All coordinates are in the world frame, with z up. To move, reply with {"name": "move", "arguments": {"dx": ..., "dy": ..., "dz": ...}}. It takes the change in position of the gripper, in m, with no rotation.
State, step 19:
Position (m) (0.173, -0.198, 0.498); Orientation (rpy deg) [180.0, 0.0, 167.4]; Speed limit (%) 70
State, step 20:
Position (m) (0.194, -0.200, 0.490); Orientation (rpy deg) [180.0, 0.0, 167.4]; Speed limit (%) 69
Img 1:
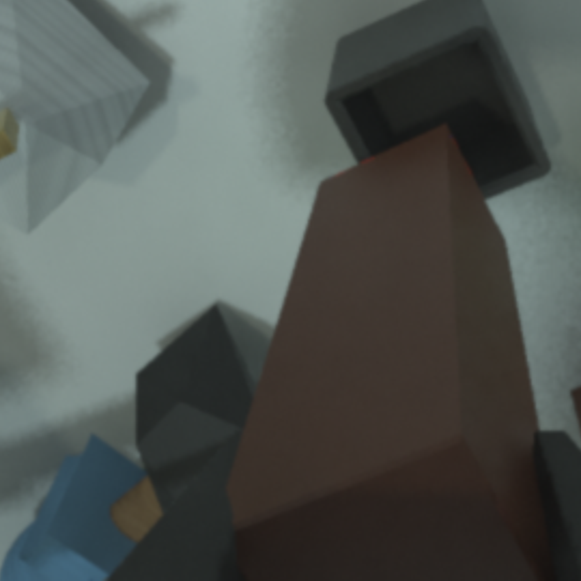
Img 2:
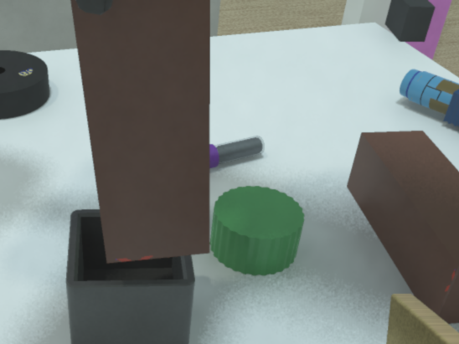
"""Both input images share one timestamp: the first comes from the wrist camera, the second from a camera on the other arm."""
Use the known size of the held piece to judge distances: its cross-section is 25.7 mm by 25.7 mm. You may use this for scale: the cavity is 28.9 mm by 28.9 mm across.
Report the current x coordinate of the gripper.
0.194 m
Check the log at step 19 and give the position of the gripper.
(0.173, -0.198, 0.498)
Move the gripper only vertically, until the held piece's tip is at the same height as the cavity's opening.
{"name": "move", "arguments": {"dx": 0.000, "dy": 0.000, "dz": -0.013}}
